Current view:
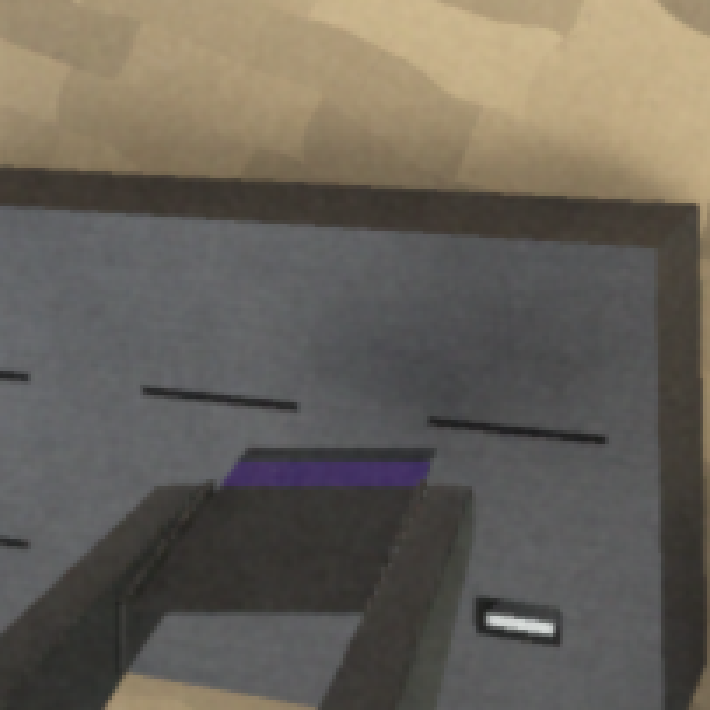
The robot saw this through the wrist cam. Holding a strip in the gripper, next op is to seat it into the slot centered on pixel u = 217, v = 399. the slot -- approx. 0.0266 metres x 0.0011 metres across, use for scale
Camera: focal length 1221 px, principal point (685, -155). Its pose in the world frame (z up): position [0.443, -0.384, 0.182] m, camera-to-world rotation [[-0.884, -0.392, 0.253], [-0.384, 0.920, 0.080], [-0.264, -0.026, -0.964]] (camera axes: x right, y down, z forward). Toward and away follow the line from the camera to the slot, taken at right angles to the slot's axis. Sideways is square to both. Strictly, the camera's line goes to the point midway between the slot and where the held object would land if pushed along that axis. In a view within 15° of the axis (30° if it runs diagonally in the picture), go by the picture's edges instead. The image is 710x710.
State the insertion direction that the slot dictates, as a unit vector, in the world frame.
[0.00, 0.00, -1.00]

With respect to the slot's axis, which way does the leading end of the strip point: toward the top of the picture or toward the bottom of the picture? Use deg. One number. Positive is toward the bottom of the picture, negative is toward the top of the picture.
-10

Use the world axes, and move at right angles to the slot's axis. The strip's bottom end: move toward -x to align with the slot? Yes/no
no

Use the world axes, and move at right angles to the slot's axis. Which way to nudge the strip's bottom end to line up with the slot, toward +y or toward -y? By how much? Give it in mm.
+y, 8 mm

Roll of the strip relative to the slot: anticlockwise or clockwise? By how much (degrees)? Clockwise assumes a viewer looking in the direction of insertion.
clockwise, 1°

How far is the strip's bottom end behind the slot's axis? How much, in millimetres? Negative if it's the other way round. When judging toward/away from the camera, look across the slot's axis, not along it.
-19

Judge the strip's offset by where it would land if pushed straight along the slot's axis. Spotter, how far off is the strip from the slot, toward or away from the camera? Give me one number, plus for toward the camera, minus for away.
+19 mm

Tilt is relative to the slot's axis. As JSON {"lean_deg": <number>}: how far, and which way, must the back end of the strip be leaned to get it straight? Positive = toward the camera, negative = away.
{"lean_deg": -11}

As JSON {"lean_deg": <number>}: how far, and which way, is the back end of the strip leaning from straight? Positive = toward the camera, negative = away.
{"lean_deg": 11}

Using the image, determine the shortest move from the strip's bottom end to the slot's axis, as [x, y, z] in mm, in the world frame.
[23.2, 8.4, 0.0]
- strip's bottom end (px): (342, 449)
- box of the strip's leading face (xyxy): [251, 447, 432, 451]
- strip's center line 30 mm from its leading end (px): (267, 580)
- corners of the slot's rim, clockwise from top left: (142, 387), (296, 404), (296, 411), (142, 394)

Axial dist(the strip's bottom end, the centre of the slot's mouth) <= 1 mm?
no
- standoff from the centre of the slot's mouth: 6 mm
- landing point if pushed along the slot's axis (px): (366, 429)
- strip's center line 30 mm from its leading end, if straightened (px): (201, 567)
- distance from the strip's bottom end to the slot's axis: 25 mm
